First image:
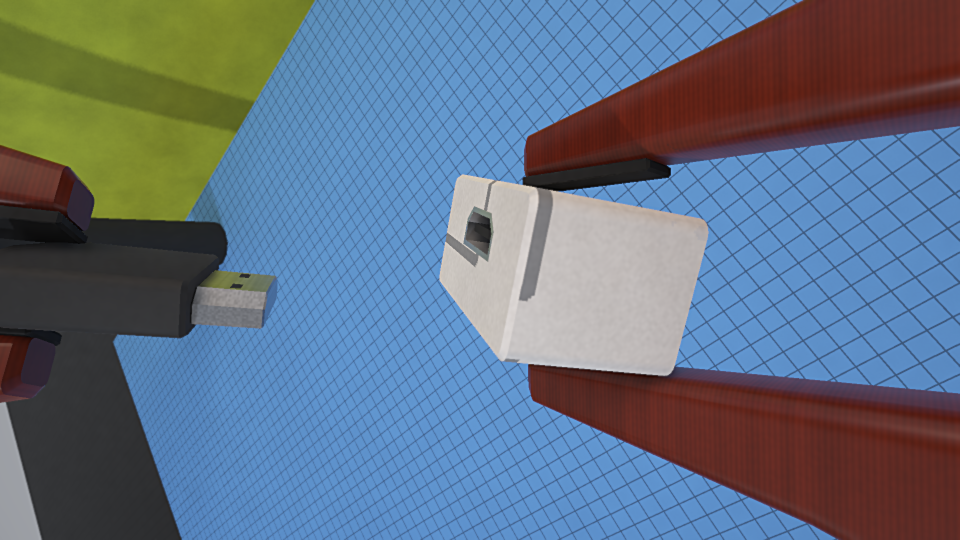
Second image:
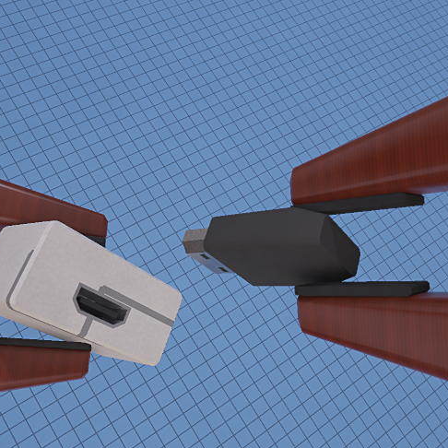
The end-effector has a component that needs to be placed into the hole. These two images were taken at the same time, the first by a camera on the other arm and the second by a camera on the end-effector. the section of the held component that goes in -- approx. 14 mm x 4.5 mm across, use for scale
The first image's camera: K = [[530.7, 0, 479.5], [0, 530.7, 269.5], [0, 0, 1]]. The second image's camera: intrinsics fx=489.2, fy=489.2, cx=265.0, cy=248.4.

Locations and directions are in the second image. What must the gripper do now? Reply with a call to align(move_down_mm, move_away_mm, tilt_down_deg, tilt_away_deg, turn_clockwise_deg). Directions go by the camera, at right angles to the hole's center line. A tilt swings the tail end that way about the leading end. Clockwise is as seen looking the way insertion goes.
align(13.1, -6.4, 2, -1, -1)
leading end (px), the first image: (271, 298)
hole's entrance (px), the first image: (478, 230)
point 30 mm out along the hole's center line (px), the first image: (272, 198)
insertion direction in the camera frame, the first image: [0.95, 0.13, 0.28]
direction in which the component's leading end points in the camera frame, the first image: [0.96, 0.10, 0.26]
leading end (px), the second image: (203, 254)
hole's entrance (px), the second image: (101, 308)
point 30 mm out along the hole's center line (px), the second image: (182, 315)
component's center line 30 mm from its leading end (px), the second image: (319, 247)
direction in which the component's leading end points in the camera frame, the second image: [-0.79, 0.05, 0.62]
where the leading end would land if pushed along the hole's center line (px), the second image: (126, 256)
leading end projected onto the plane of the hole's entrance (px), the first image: (460, 319)
